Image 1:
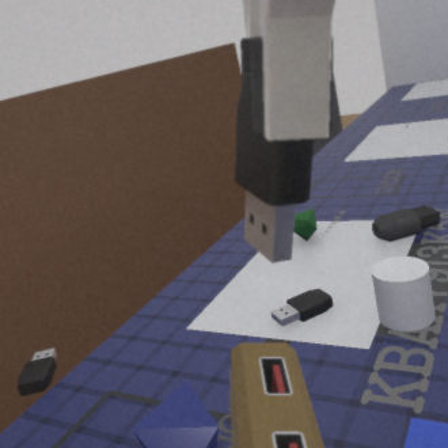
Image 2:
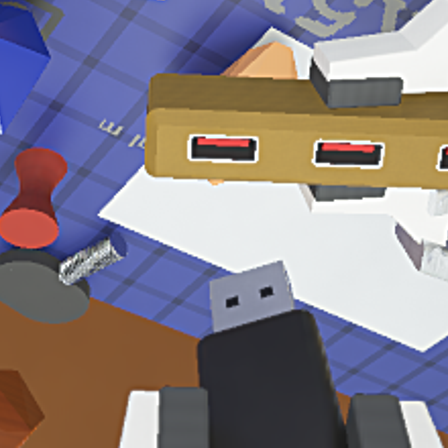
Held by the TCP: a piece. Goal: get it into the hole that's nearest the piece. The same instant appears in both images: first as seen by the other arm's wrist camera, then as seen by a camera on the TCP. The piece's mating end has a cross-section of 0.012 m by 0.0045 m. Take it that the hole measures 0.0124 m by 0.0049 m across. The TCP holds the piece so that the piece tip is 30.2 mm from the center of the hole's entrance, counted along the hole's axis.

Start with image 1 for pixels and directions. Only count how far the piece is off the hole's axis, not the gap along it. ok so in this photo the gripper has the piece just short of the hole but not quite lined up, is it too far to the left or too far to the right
too far to the left

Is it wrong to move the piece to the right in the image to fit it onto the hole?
No

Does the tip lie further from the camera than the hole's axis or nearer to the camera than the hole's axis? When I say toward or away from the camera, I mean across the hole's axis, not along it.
nearer

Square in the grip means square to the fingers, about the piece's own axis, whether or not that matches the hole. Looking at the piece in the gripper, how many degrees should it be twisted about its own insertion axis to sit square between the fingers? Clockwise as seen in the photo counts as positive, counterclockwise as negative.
21°

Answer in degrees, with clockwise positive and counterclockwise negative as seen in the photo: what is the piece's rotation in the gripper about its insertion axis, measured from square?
-21°

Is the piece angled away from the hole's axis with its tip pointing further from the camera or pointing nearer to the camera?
further

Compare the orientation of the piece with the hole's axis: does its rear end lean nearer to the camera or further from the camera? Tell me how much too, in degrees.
nearer, 2 deg

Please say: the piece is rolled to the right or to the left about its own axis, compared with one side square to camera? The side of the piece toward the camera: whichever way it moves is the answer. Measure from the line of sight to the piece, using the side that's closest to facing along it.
right

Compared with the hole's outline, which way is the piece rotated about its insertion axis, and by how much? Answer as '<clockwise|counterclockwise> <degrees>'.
counterclockwise 21
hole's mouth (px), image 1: (274, 375)
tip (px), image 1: (266, 249)
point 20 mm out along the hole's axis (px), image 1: (279, 290)
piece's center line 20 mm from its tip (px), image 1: (272, 150)
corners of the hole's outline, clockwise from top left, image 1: (260, 358), (282, 358), (290, 393), (266, 393)
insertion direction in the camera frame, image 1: [-0.02, 0.97, 0.25]
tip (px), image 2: (249, 280)
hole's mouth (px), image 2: (223, 148)
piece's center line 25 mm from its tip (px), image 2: (272, 425)
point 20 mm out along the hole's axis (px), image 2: (228, 217)
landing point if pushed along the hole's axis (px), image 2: (237, 165)
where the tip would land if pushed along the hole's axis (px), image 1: (260, 383)

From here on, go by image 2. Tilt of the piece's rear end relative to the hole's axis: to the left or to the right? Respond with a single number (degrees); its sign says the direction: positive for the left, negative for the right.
-2

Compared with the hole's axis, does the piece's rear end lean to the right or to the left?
right
